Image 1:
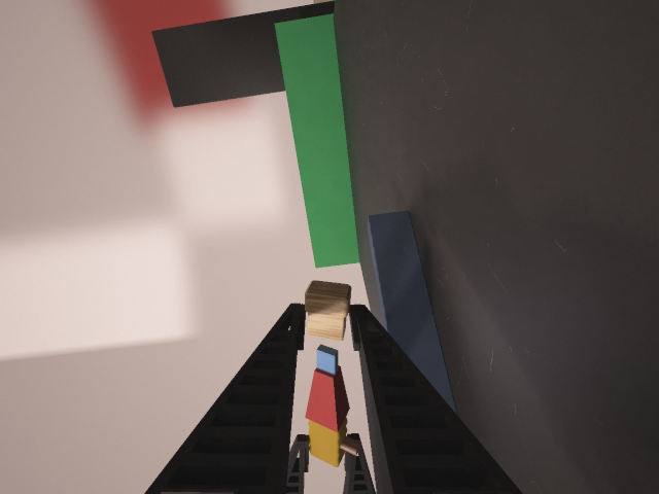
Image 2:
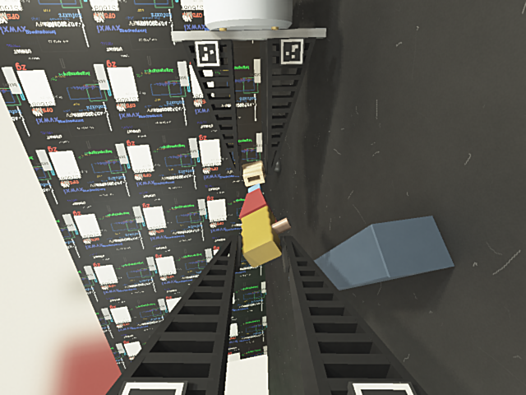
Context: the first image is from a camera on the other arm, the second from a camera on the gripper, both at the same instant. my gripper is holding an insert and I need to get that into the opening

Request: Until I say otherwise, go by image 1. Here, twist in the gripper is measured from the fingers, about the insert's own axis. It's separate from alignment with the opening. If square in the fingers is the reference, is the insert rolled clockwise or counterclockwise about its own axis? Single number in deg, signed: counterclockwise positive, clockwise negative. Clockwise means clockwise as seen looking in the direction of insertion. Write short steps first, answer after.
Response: Across its tip, its midline runs from (318, 346) to (336, 353)
Square in the fingers, that would run from (317, 350) to (337, 349)
So it's rolled about 30° counterclockwise
Answer: 30

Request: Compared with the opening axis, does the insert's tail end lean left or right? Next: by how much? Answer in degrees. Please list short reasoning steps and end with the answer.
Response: Tip at (327, 349)
50 mm back along its center line: (327, 417)
If it were straight, that would be at (324, 421)
The difference has a component of 2.9 px right
At about 1.78 px/mm, that's 2.9 / 1.78 = 1.6 mm
Its tail end leans asin(1.6 / 50) = 2° that way, so its tip points left
Answer: right, 2°

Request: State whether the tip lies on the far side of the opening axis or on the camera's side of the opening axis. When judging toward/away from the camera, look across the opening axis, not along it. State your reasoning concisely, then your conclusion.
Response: Image 1: tip at (327, 349), opening at (327, 331)
Image 2: tip at (255, 187), opening at (254, 178)
Let g be the gap along the axis, d the offset away from image 1's camera, and s the offset to the right in image 1
s ≈ 0.5 mm
In image 1 it looks 8.7 mm out along the axis: 0.79 g - 0.61 d = 8.7
In image 2 it looks 7.2 mm out along the axis: 0.38 g + 0.92 d - 0.04 s = 7.2
Solving: g = 12.9 mm, d = 2.5 mm
Answer: far side

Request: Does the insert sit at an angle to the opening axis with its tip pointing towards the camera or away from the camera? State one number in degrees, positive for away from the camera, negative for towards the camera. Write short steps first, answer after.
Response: Tip at (327, 349)
50 mm back along its center line: (327, 417)
If it were straight, that would be at (324, 421)
The difference has a component of 3.3 px away from the camera
At about 1.55 px/mm, that's 3.3 / 1.55 = 2.1 mm
Its tail end leans asin(2.1 / 50) = 2° that way, so its tip points towards the camera
Answer: -2

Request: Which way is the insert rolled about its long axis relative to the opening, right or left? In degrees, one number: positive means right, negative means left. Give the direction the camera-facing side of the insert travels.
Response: -16

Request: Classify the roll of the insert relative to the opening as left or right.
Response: left

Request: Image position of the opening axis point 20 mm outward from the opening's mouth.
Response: (325, 364)

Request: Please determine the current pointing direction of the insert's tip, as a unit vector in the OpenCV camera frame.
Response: [-0.01, -0.90, -0.43]

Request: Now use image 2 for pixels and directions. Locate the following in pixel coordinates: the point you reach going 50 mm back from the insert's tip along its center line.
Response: (258, 222)

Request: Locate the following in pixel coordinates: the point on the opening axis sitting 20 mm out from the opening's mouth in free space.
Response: (254, 188)

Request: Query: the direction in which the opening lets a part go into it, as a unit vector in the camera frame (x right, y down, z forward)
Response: [-0.03, -0.44, 0.90]

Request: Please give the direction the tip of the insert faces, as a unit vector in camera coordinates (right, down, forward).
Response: [-0.06, -0.47, 0.88]

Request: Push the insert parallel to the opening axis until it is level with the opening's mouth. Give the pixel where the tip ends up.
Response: (254, 181)

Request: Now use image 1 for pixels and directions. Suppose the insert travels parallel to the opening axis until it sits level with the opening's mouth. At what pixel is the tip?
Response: (328, 328)

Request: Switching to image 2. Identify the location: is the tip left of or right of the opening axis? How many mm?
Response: right, 0.6 mm
